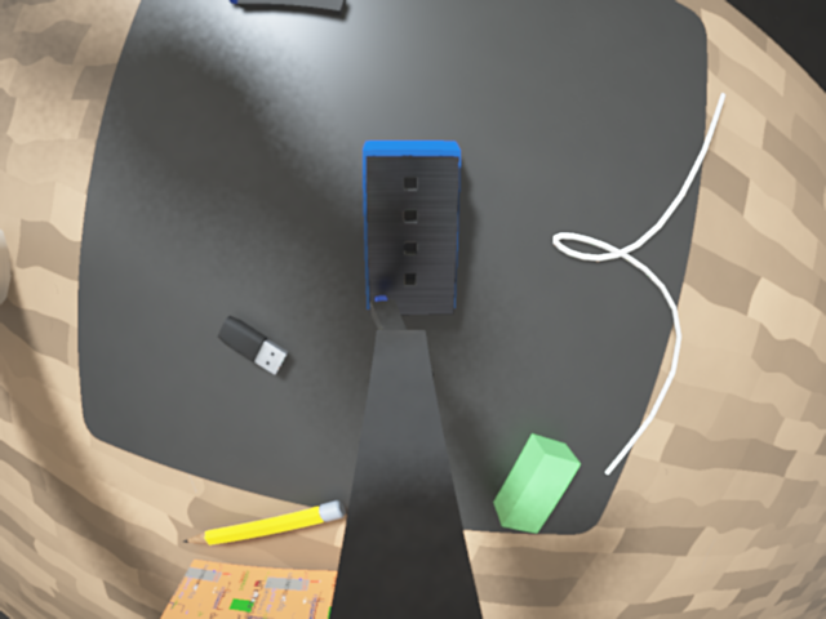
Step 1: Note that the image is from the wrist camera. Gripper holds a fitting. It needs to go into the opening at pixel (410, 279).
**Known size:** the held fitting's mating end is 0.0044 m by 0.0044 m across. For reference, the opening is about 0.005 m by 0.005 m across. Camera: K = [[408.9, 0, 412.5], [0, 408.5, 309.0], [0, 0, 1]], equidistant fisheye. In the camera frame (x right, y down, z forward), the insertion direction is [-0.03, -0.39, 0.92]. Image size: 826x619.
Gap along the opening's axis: 6 mm
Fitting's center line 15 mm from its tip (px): (386, 315)

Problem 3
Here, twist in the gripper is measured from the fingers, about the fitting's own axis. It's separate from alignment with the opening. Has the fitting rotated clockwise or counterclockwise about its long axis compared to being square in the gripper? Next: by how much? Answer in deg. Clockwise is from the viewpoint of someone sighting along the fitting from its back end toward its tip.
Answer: Can't tell exactly from this view: somewhere between 22° clockwise and 9° counterclockwise. I'd look again from closer, or from another side.
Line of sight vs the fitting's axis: 23°
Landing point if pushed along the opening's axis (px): (381, 295)
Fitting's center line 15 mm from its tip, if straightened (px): (378, 315)

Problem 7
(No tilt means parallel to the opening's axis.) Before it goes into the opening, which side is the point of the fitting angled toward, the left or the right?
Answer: It's angled toward the left.

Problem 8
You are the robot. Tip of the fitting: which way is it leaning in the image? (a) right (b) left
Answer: b
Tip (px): (380, 301)

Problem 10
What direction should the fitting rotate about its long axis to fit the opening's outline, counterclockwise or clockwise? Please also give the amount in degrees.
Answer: Hard to tell from this view: somewhere between 15° clockwise and 15° counterclockwise. I'd look again from closer, or from another side.

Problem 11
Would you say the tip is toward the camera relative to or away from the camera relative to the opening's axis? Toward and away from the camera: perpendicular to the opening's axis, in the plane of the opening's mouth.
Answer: Away

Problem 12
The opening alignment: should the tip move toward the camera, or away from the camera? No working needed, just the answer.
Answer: Toward
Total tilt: 11°
